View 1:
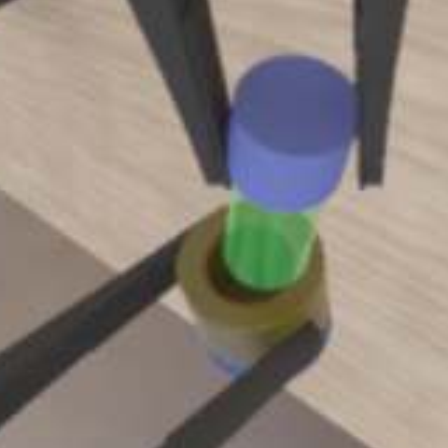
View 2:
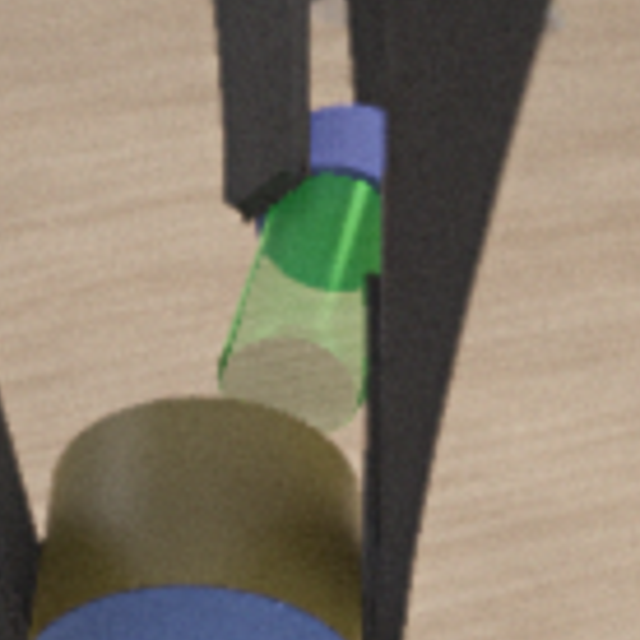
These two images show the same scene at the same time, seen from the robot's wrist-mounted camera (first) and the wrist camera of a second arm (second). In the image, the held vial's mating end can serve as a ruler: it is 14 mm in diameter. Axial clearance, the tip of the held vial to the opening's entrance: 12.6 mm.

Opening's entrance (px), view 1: x=249, y=261
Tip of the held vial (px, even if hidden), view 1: x=265, y=254
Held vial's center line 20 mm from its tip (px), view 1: x=278, y=192
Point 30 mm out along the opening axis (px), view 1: x=226, y=171
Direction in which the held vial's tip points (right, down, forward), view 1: [-0.19, 0.33, 0.93]
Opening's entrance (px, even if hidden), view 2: x=205, y=496
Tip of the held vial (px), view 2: x=288, y=389
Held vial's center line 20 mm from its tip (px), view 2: x=320, y=272
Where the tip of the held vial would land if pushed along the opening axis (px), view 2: x=285, y=493
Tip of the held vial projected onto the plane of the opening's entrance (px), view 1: x=273, y=287
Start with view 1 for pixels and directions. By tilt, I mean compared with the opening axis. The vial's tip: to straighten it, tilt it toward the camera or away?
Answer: Toward, by 3°.
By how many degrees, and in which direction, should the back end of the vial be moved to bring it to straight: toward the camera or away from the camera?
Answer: 3°, away from the camera
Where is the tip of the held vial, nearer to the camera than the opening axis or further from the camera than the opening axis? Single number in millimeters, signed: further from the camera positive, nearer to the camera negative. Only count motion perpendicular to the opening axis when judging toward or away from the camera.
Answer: -6.4
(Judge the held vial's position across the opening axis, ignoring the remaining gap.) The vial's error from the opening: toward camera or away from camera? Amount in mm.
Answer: Toward camera, 6.4 mm.
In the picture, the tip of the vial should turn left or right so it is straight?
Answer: right
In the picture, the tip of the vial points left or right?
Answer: left
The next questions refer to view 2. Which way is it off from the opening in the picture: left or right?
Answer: Right
